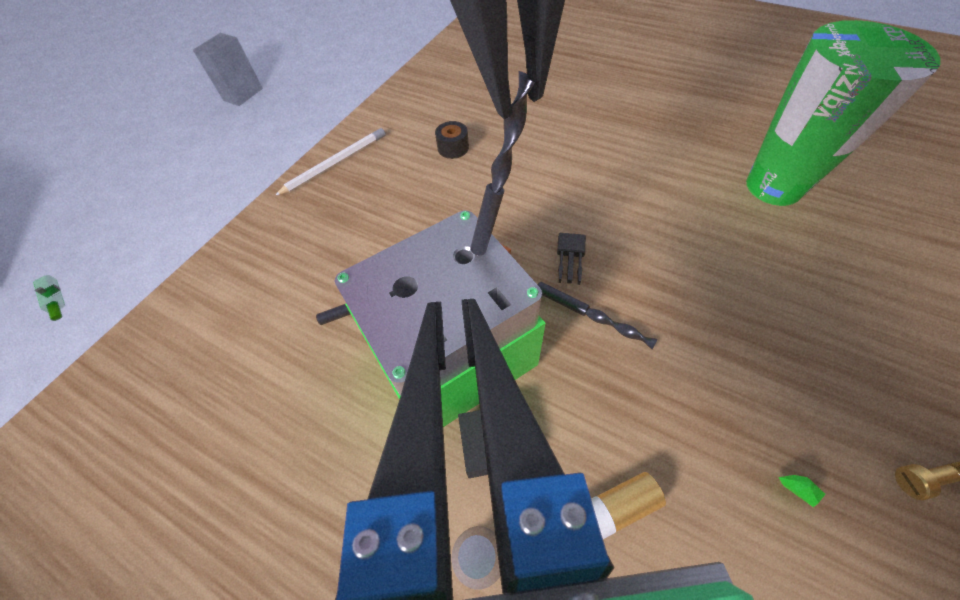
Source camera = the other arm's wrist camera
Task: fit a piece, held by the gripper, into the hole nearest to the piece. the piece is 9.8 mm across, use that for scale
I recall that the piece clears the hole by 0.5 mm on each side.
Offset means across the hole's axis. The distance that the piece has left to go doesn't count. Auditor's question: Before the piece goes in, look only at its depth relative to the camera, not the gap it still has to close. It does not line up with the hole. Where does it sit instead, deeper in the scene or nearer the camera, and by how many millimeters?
Deeper in the scene, 1 mm
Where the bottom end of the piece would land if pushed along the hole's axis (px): (477, 252)

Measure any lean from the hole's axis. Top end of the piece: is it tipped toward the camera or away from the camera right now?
away

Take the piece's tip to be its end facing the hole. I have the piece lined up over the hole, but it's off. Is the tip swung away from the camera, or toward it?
Toward the camera.
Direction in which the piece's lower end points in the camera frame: [-0.22, 0.64, 0.74]
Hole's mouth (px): (464, 255)

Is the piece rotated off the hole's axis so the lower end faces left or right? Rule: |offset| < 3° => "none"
Left

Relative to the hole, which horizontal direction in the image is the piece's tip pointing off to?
Left
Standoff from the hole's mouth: 1 mm
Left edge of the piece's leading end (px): (471, 250)
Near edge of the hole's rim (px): (464, 262)
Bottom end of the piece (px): (477, 250)
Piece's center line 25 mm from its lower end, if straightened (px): (475, 221)

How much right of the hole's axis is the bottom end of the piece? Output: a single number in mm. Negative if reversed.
8
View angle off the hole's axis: 38°
